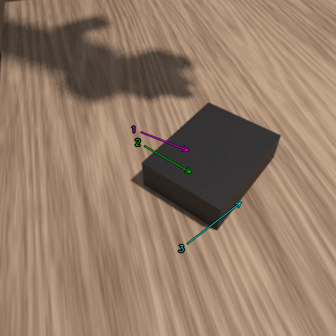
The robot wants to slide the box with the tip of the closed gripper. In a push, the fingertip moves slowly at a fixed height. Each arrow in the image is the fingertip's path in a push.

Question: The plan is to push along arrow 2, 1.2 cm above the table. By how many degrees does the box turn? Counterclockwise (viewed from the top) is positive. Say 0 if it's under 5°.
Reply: 26

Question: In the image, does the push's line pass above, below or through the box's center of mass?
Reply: Below it

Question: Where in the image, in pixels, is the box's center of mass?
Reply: (212, 159)

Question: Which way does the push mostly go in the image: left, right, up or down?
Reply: right
